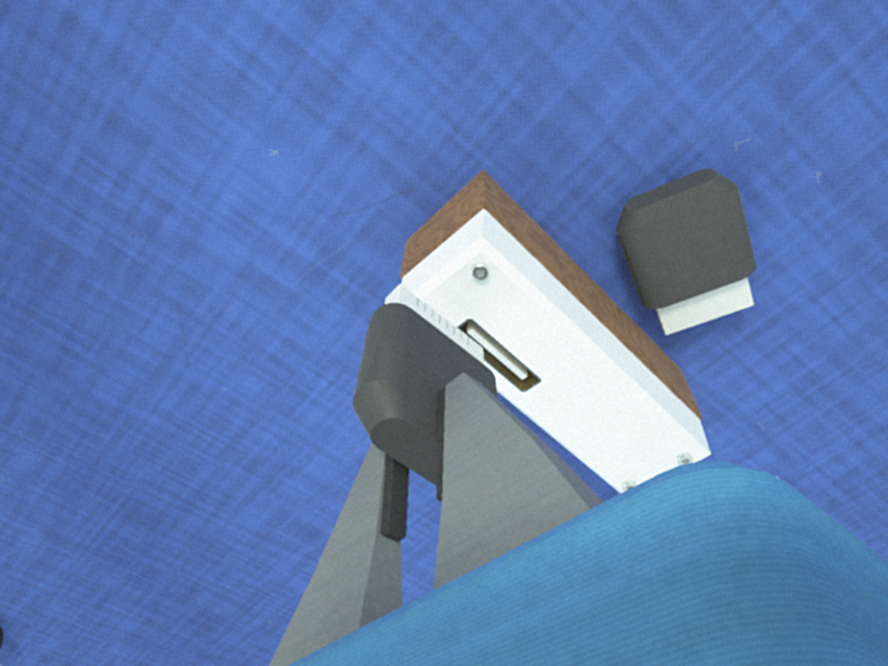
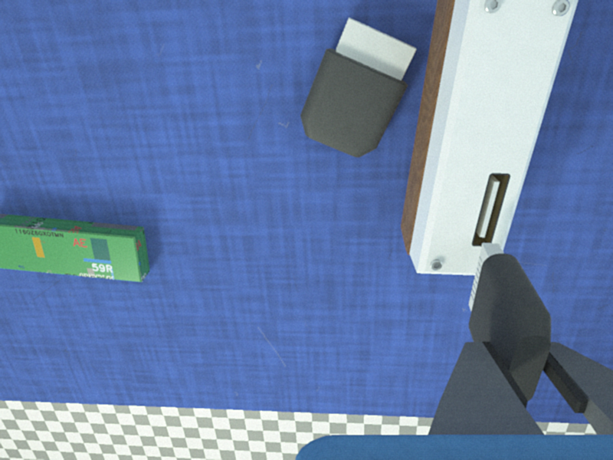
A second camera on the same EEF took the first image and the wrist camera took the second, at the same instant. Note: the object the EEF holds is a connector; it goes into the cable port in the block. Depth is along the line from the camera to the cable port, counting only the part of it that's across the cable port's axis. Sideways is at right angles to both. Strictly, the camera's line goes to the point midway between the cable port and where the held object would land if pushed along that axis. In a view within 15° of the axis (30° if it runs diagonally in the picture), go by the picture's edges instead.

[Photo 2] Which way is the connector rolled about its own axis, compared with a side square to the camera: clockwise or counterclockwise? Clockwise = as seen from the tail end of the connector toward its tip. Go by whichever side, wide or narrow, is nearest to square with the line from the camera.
clockwise
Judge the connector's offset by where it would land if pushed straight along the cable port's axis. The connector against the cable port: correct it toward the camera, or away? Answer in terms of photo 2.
toward the camera
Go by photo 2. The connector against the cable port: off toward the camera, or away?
away
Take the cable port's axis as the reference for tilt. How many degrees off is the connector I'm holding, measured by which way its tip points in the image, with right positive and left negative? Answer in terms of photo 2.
4°
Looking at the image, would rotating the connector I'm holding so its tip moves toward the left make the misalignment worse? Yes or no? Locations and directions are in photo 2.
No
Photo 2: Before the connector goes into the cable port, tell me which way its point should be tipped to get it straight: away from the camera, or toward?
Toward
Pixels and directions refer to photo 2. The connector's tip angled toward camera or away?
away
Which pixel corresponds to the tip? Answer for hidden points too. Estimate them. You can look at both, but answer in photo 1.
(435, 323)
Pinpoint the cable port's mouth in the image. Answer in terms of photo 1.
(497, 356)
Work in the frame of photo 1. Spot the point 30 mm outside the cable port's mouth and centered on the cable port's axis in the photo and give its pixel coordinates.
(495, 444)
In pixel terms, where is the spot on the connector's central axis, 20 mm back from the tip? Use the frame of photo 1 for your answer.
(433, 375)
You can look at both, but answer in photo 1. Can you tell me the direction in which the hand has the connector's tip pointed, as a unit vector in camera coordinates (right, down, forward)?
[0.01, -0.55, 0.83]
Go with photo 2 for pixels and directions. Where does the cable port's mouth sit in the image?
(490, 211)
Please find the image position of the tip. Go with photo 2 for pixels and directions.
(483, 275)
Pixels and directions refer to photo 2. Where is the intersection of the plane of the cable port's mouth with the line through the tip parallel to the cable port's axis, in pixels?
(476, 264)
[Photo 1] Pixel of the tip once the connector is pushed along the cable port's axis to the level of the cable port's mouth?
(438, 306)
